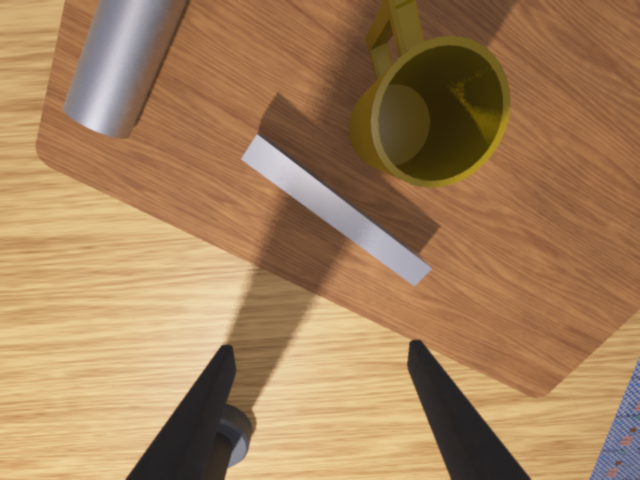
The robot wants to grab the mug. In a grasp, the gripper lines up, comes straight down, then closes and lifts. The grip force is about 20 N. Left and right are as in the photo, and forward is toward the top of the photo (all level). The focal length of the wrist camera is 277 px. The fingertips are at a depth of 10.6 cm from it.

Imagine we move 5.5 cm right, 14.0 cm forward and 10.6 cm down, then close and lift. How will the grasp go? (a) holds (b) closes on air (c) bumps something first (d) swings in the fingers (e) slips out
a

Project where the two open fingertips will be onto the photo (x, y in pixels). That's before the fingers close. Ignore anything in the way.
(357, 25) and (472, 22)

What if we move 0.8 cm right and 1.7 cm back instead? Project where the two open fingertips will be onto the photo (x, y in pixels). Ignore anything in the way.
(260, 392) and (424, 387)

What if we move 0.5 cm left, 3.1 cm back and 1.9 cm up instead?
(215, 469) and (402, 464)

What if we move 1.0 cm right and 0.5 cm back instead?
(263, 367) and (433, 362)

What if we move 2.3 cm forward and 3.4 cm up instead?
(184, 386) and (462, 379)

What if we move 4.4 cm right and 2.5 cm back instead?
(347, 405) and (506, 400)

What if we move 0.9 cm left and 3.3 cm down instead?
(234, 308) and (368, 305)

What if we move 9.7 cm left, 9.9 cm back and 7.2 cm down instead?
(144, 395) and (233, 392)

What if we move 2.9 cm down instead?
(251, 313) and (389, 310)
